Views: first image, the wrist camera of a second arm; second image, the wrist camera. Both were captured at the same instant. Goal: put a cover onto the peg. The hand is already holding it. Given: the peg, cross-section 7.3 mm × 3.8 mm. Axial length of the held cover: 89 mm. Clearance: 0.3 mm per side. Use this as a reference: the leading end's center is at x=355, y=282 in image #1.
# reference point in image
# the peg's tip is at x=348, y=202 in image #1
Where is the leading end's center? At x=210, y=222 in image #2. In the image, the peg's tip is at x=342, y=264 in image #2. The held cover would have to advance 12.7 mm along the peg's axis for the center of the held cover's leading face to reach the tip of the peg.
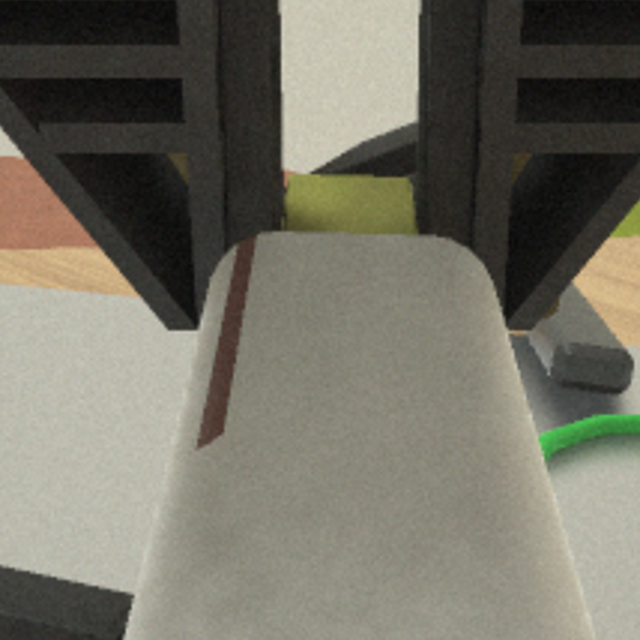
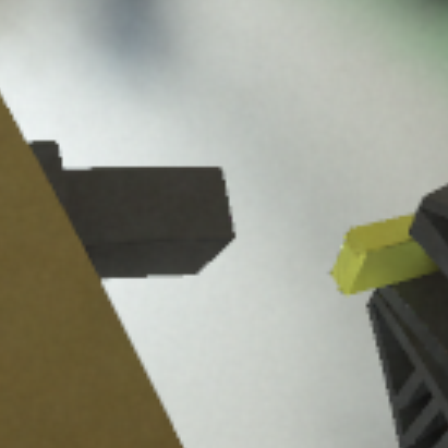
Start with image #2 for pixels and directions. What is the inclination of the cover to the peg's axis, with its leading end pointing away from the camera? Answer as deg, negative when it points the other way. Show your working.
Leading end at x=210, y=222
10 mm back along its center line: x=123, y=224
If it were straight, that would be at x=125, y=238
The difference has a component of 0.5 px away from the camera
At about 3.09 px/mm, that's 0.5 / 3.09 = 0.2 mm
Its rear end leans asin(0.2 / 10) = 1° that way, so its leading end points towards the camera
Final answer: -1
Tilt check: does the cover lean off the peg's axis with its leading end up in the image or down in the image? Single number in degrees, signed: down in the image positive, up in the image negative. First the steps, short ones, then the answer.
Leading end at x=210, y=222
10 mm back along its center line: x=123, y=224
If it were straight, that would be at x=125, y=238
The difference has a component of 14.3 px up in the image
At about 9.55 px/mm, that's 14.3 / 9.55 = 1.5 mm
Its rear end leans asin(1.5 / 10) = 9° that way, so its leading end points down in the image
Final answer: 9
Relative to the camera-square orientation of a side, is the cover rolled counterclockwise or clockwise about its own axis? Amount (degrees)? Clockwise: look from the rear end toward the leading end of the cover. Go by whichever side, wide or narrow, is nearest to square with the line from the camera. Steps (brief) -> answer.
Across its leading end, its midline runs from x=203, y=187 to x=216, y=258
Square to the camera, that would run from x=208, y=184 to x=210, y=260
So it's rolled about 21° counterclockwise
Final answer: counterclockwise, 21 degrees
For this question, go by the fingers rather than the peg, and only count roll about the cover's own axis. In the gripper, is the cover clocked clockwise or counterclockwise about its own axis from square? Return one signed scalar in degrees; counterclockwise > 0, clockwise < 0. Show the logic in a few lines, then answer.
Across its leading end, its midline runs from x=203, y=187 to x=216, y=258
Square in the fingers, that would run from x=199, y=193 to x=220, y=252
So it's rolled about 18° clockwise
Final answer: -18
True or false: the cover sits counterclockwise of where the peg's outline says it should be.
False.
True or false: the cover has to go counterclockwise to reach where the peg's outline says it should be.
True.
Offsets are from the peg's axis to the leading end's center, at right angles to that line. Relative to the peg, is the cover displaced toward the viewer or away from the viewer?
Away from the viewer
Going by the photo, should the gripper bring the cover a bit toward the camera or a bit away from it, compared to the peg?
A bit toward the camera, 4.8 mm.
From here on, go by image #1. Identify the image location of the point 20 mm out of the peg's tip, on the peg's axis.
x=346, y=133
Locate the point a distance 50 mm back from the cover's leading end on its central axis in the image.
x=390, y=199
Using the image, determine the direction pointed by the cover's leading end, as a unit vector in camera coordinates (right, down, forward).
[-0.07, 0.15, -0.99]
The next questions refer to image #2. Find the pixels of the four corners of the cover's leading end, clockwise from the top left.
x=222, y=164, x=237, y=239, x=197, y=276, x=186, y=208
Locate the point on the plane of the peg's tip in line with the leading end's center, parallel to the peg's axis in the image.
x=306, y=203
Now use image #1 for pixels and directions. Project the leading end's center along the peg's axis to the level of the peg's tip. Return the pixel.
x=356, y=342
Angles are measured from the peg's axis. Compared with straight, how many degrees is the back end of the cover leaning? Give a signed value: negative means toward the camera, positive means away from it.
+8°
